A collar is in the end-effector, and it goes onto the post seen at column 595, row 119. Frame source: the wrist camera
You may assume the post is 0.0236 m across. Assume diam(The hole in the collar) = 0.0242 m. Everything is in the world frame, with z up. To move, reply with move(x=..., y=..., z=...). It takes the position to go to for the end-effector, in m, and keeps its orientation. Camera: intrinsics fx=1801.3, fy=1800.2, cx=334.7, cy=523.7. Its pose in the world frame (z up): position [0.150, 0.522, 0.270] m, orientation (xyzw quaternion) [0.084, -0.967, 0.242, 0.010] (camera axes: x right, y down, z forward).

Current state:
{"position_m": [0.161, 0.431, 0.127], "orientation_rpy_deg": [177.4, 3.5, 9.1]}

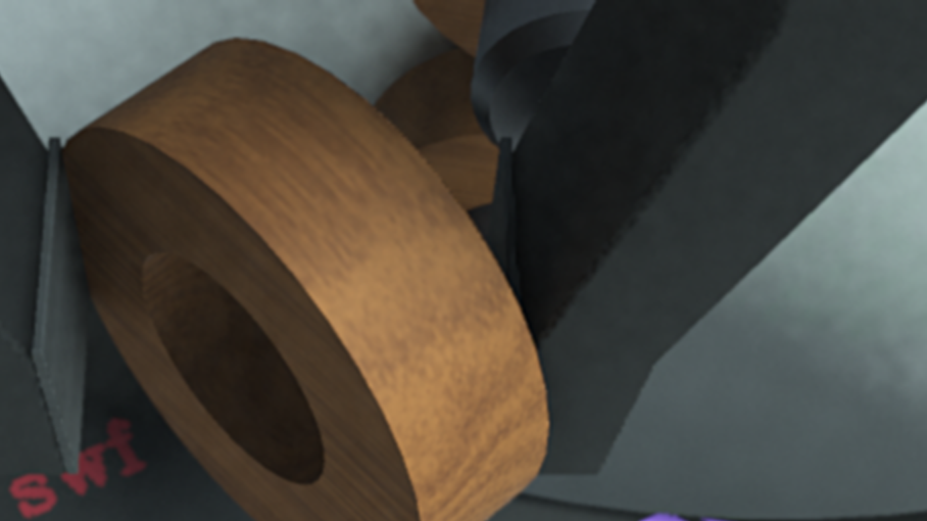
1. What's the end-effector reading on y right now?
0.431 m
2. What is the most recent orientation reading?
[177.4, 3.5, 9.1]
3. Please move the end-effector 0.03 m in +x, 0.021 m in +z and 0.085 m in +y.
move(x=0.191, y=0.516, z=0.148)
